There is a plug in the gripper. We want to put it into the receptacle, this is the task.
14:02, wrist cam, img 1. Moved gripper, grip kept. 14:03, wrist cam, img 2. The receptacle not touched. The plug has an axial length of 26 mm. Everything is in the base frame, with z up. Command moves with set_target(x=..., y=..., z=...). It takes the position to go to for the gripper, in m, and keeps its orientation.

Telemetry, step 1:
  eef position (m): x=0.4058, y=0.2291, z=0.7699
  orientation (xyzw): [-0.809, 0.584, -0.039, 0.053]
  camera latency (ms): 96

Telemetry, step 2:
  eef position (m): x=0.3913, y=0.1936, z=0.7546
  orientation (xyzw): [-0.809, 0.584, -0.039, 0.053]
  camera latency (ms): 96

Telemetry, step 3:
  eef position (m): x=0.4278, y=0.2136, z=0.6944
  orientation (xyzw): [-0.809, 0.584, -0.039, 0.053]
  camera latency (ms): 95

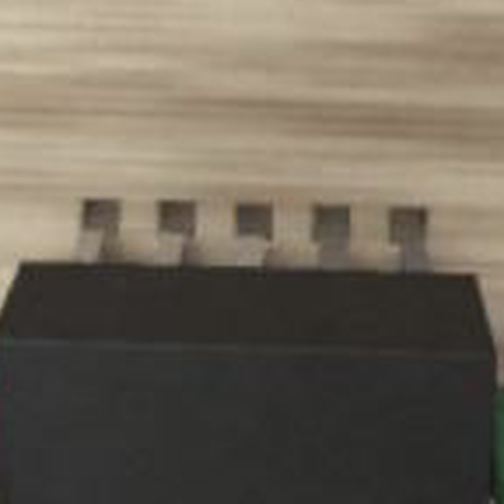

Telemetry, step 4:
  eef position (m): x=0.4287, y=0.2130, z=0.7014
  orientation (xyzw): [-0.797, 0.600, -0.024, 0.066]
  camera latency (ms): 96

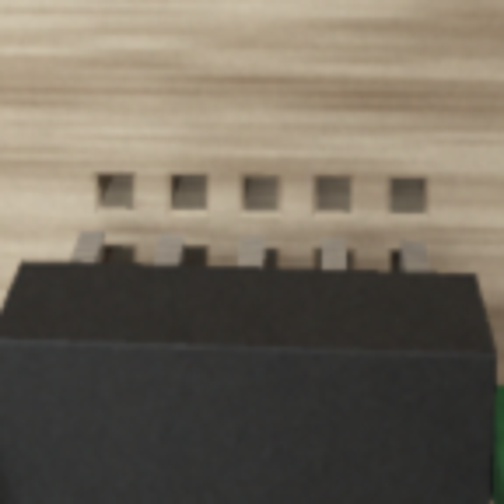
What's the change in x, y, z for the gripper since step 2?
x=0.0374, y=0.0194, z=-0.0532
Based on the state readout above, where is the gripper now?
x=0.4287, y=0.2130, z=0.7014
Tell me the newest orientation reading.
[-0.797, 0.600, -0.024, 0.066]
